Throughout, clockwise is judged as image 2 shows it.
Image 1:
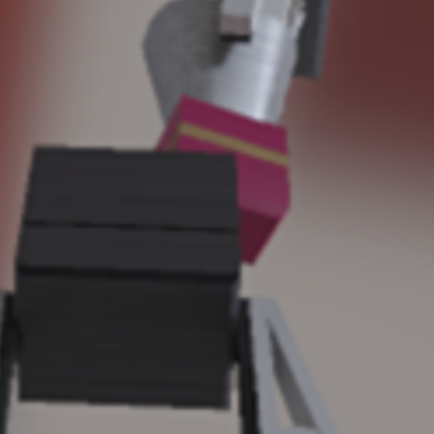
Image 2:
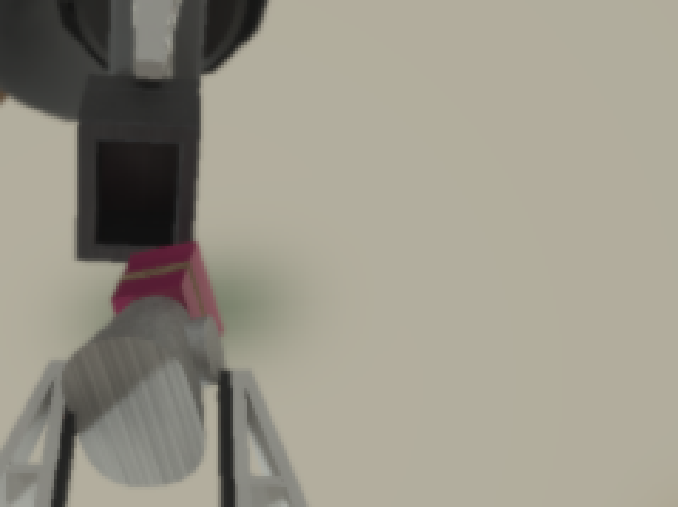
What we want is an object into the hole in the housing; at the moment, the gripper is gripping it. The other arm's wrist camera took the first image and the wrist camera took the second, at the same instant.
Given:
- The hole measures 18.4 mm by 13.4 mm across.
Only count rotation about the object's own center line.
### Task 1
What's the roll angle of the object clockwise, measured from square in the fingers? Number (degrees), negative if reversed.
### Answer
-19
